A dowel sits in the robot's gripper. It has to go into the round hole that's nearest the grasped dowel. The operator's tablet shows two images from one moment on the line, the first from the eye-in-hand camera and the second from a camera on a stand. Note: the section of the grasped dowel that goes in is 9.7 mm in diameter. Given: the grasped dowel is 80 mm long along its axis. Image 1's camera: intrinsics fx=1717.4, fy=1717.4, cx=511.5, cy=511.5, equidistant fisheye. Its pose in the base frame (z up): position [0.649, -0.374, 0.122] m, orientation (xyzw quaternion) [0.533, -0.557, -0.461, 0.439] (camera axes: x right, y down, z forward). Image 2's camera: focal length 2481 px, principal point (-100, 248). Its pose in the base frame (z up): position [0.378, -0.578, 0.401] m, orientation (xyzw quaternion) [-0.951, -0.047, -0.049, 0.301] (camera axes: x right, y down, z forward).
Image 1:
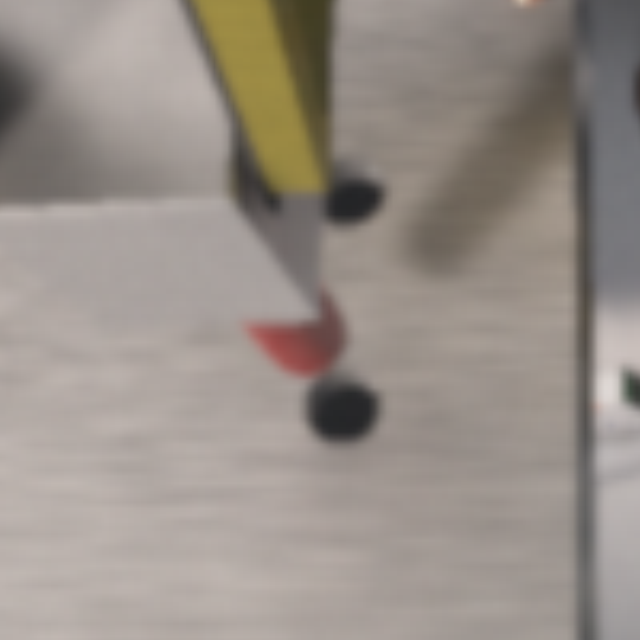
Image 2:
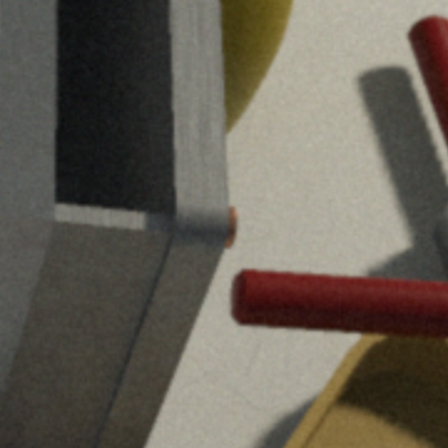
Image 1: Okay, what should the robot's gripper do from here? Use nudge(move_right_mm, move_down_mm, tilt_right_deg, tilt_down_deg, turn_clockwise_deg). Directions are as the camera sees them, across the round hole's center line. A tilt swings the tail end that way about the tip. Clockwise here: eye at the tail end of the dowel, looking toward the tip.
nudge(1.5, 4.2, 0, -3, 0)
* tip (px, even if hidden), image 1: (309, 338)
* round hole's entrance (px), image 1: (342, 406)
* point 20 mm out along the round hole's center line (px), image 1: (313, 361)
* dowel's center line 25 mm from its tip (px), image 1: (263, 280)
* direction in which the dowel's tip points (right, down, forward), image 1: [0.07, 0.14, 0.99]
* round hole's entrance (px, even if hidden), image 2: (149, 280)
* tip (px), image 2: (233, 296)
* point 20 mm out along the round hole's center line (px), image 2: (267, 292)
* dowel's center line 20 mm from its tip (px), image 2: (351, 304)
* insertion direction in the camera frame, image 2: [-0.99, -0.10, -0.08]
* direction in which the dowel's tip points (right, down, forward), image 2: [-1.00, -0.07, -0.04]
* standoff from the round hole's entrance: 15 mm
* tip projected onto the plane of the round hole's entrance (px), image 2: (143, 287)
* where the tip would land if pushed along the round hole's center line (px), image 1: (331, 373)

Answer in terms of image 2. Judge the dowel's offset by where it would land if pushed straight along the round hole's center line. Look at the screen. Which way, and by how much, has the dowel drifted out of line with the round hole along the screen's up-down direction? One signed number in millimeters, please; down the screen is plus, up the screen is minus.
+1 mm

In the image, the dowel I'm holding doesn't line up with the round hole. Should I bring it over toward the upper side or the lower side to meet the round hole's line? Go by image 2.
upper

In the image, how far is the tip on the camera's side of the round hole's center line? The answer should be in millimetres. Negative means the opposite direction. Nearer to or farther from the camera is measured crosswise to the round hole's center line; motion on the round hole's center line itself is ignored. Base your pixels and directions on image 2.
-4

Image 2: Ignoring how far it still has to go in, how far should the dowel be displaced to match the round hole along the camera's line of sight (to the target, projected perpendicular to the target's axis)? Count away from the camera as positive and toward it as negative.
-4 mm
